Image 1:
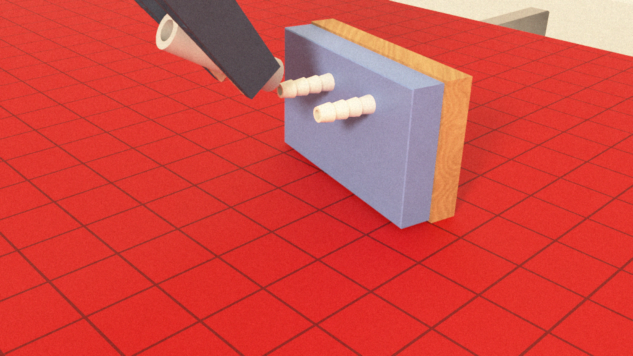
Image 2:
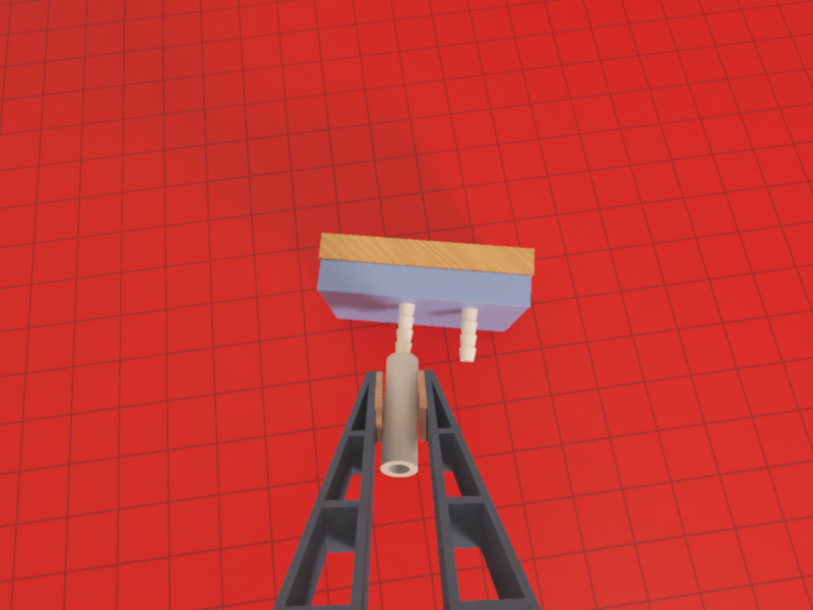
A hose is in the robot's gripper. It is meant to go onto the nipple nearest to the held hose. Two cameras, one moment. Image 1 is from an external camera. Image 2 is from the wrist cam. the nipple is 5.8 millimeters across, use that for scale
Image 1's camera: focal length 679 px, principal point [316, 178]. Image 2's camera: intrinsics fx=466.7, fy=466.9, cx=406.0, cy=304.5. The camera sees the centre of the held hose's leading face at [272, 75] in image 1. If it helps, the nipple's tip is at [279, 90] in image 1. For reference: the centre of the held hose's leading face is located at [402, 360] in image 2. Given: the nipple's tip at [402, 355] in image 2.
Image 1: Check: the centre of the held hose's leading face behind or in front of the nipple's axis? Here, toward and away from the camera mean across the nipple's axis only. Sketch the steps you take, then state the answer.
Image 1: leading end at [272, 75], nipple at [279, 90]
Image 2: leading end at [402, 360], nipple at [402, 355]
Let g be the gap along the axis, d the offset away from image 1's camera, and s the offset downward in image 1
s ≈ -5.0 mm
In image 1 it looks 1.3 mm out along the axis: 0.89 g + 0.45 d + 0.01 s = 1.3
In image 2 it looks 0.1 mm across the axis (right is positive): -0.92 d + 0.39 s = 0.1
Solving: g = 2.6 mm, d = -2.2 mm
So: in front
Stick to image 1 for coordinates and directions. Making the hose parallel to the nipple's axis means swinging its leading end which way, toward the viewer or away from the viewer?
toward
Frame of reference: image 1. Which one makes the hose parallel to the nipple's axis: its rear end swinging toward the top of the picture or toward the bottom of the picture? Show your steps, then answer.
Leading end at [272, 75]
30 mm back along its center line: [191, 40]
If it were straight, that would be at [179, 90]
The difference has a component of 46.6 px toward the top of the picture
At about 3.63 px/mm, that's 46.6 / 3.63 = 12.8 mm
Its rear end leans asin(12.8 / 30) = 25° that way, so its leading end points toward the bottom of the picture
So: down
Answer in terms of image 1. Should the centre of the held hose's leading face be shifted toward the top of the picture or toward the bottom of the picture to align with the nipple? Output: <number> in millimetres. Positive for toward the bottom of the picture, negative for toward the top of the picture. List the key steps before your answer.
Leading end at [272, 75], nipple at [279, 90]
Gap along the axis ≈ 2.6 mm
Pushed straight on, it lands at [280, 74]
Its miss has a component of 16.3 px toward the top of the picture
Scale that way ≈ 3.26 px/mm
Offset = 16.3 / 3.26 = 5.0 mm
So: 5.0
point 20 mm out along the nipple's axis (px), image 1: [220, 101]
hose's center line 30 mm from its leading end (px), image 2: [399, 443]
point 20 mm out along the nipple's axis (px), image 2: [397, 413]
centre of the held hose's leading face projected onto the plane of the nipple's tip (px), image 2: [403, 353]
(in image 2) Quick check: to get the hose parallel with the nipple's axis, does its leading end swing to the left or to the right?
right
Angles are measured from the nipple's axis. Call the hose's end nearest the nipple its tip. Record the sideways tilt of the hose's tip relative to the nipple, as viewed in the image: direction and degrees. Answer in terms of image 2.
Left, 3°
